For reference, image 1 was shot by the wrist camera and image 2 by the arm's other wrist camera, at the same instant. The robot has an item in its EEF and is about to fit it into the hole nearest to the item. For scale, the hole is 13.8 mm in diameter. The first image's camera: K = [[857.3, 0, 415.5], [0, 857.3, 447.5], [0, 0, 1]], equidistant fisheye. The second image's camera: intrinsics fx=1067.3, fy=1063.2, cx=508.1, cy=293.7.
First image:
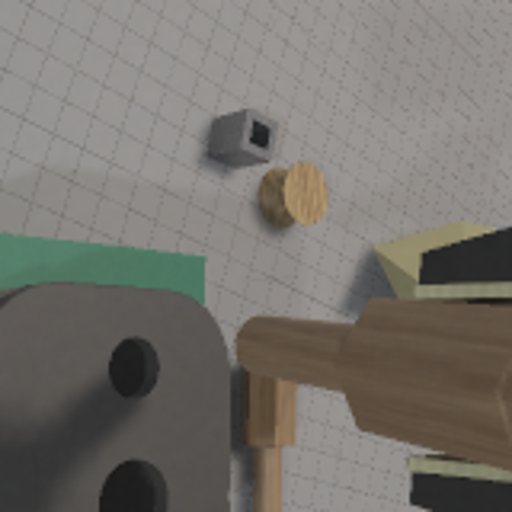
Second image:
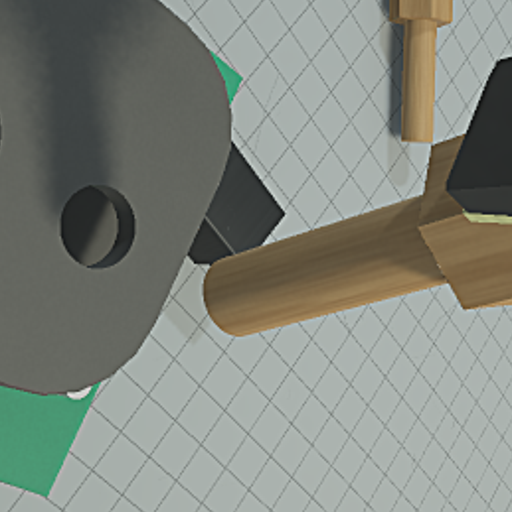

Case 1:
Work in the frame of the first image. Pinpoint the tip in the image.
(261, 345)

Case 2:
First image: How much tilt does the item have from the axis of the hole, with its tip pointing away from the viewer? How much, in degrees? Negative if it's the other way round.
16

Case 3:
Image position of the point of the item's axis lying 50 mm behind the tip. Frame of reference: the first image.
(419, 369)

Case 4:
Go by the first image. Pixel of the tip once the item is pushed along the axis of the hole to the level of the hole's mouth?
(162, 346)

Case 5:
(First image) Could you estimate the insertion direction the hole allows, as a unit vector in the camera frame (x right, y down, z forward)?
[-0.81, -0.08, 0.58]

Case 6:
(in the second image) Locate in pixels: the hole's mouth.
(98, 226)

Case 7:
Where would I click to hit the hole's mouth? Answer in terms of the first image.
(134, 368)

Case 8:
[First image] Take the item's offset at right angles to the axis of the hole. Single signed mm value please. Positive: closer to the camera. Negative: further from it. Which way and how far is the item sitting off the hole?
-8

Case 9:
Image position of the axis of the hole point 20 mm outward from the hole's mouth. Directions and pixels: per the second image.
(176, 232)

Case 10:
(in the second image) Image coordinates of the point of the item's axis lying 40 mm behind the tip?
(450, 234)

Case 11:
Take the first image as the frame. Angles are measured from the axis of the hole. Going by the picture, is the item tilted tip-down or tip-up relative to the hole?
tip-up

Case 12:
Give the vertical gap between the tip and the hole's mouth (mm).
33 mm

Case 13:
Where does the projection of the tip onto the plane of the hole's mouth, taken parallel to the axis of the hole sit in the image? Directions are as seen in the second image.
(103, 281)

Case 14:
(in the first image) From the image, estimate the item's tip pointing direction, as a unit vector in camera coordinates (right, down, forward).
[-0.62, -0.17, 0.76]

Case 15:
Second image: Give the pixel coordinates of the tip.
(234, 297)

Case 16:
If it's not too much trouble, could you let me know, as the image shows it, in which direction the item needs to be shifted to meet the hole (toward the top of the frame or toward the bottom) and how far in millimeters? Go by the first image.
Toward the bottom of the frame, 5 mm

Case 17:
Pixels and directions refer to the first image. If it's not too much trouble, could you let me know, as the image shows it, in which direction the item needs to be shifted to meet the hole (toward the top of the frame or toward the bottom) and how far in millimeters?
Toward the bottom of the frame, 5 mm
